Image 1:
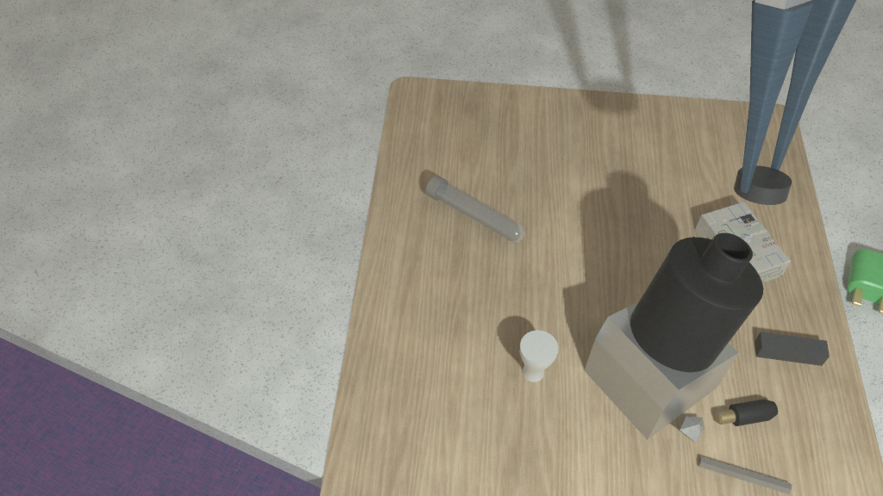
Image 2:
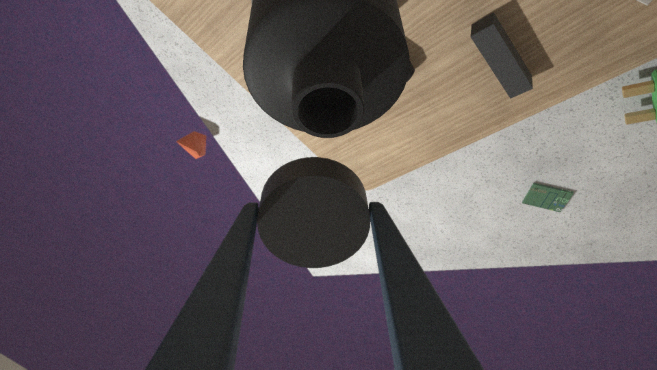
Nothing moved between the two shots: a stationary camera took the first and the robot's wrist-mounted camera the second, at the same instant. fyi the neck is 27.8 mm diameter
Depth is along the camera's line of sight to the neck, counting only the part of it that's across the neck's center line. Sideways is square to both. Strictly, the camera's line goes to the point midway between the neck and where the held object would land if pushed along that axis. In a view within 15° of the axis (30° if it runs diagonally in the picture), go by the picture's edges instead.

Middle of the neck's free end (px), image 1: [733, 246]
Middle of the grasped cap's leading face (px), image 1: [760, 192]
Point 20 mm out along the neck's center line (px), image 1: [748, 225]
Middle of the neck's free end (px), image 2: [327, 112]
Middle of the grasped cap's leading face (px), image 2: [313, 203]
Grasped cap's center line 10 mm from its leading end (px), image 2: [314, 222]
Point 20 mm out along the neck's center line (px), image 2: [329, 148]
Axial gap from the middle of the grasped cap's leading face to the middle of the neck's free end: 48.0 mm
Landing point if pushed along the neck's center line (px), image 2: [313, 103]
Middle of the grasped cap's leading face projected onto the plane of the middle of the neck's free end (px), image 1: [724, 245]

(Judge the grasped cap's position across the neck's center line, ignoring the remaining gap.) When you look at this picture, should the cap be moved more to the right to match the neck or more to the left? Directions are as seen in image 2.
right

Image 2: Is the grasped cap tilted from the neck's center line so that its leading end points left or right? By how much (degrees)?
0.4° left

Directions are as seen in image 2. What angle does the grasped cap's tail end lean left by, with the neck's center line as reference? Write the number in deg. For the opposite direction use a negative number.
-0.4

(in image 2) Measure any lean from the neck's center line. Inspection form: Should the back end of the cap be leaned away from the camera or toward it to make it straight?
The back end should be leaned 16.8° away from the camera.

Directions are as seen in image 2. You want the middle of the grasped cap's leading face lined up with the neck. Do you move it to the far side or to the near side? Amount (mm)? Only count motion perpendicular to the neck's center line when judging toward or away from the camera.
4.0 mm to the far side

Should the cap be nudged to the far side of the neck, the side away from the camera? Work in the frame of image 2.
Yes
